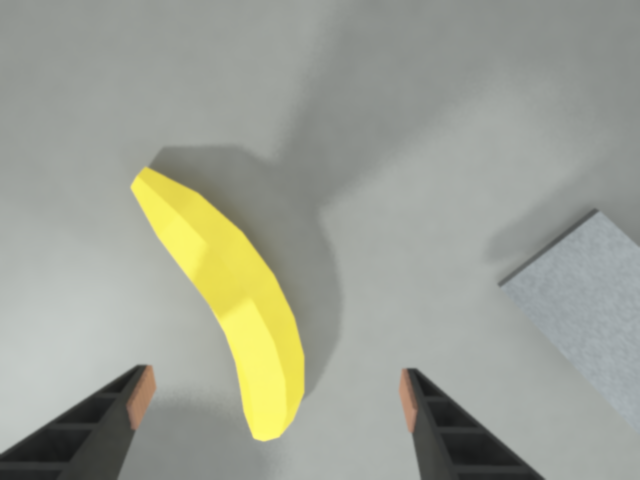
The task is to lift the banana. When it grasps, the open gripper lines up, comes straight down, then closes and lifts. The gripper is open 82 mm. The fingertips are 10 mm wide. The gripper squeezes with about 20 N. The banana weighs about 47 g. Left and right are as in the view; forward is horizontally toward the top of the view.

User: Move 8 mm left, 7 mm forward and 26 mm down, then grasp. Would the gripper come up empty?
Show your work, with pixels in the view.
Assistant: Open fingertips: [154, 312] and [367, 315]
Their height above the table: 9 mm
Way in: clear.
The fingers overlap it by 15 mm from their tips.
Width at the pads: 31 mm
Once gripped, the pads press on it about 10° from head-on.
Weight: about 47 g
Center of mass: [246, 326], 6 mm horizontally from the middle of where it's gripped
The pads can hold that.
Answer: No

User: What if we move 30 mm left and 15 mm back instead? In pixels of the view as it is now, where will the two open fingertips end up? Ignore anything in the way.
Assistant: [76, 410] and [311, 413]

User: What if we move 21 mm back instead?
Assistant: [165, 420] and [395, 422]

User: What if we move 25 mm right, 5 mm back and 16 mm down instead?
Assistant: [239, 353] and [456, 356]
